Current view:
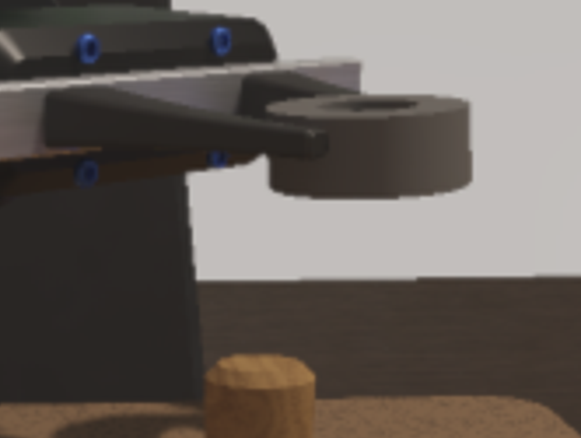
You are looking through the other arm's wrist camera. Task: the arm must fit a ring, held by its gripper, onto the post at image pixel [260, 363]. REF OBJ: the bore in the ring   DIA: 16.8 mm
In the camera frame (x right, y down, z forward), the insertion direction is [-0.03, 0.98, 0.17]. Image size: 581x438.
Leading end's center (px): (370, 184)
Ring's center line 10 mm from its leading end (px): (368, 124)
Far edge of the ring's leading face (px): (368, 170)
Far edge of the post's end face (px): (261, 354)
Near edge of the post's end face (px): (258, 372)
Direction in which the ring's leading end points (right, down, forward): [0.02, 0.98, 0.19]
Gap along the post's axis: 22.0 mm
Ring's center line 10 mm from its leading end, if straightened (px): (371, 124)
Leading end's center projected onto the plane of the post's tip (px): (367, 316)
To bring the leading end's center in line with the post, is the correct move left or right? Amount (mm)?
Left, 16.6 mm
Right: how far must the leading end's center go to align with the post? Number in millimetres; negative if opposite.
-16.6
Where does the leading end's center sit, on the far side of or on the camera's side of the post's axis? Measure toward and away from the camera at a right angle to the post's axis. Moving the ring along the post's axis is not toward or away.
Far side
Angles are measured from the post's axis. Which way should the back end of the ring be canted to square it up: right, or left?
It should be canted right.
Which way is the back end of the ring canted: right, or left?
It's canted left.
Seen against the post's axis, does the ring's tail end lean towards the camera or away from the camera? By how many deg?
Towards, 1 degree
